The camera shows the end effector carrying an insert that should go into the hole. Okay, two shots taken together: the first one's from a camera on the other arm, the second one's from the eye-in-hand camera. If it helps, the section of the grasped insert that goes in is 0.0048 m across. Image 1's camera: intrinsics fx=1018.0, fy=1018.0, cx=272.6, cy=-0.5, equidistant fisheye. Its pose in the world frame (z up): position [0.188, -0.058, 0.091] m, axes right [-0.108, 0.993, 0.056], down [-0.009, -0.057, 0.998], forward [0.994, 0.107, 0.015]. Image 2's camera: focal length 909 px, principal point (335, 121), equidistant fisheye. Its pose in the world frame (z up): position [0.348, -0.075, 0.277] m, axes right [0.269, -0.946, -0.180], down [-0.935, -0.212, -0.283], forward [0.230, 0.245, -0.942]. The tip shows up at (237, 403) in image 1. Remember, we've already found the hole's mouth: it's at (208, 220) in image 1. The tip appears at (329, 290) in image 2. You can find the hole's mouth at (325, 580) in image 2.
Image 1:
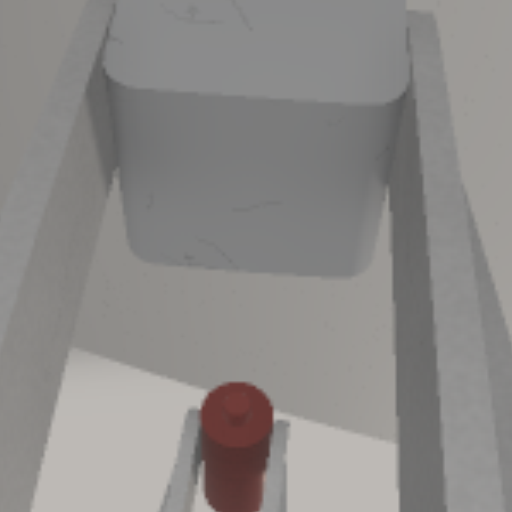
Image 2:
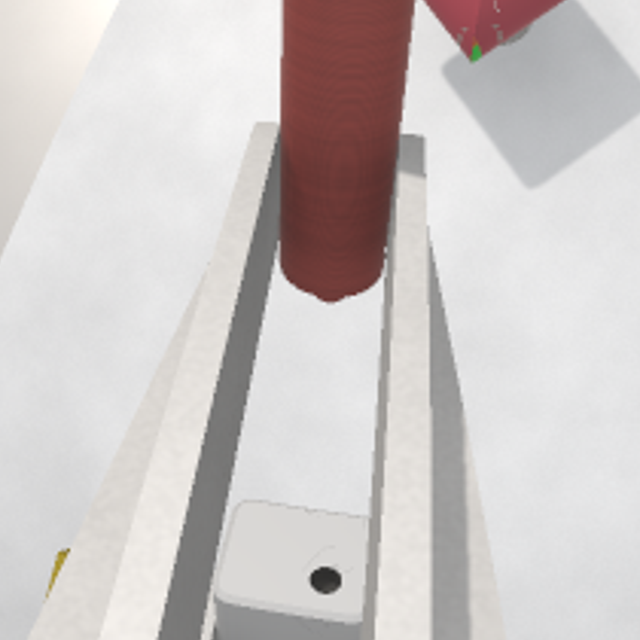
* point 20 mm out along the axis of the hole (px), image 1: (210, 303)
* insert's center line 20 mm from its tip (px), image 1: (236, 444)
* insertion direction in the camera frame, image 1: [0.03, -0.72, -0.69]
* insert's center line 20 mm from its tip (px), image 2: (338, 163)
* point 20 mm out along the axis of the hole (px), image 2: (331, 521)
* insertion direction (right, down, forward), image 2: [-0.05, 0.84, 0.53]
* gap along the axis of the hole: 65.3 mm
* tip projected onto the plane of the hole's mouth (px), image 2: (312, 551)
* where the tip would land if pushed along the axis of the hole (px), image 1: (239, 185)
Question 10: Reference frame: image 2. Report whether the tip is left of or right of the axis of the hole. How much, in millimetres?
2.7 mm left
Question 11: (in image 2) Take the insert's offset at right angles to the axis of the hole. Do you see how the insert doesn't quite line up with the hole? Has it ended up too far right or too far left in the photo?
It's ended up too far left.
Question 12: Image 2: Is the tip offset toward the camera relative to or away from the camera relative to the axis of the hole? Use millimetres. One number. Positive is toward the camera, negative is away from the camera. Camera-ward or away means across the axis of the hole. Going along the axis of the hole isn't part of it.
-5.8
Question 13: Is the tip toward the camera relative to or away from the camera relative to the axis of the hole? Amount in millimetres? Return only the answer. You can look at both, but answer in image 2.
5.8 mm away
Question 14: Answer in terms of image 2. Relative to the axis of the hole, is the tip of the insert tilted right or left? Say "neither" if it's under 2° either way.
neither
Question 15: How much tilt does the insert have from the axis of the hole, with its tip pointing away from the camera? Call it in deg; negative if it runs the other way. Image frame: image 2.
0
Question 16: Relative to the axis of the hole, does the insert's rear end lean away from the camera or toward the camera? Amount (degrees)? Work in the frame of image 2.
0°
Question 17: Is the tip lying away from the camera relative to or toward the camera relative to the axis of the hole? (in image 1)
away
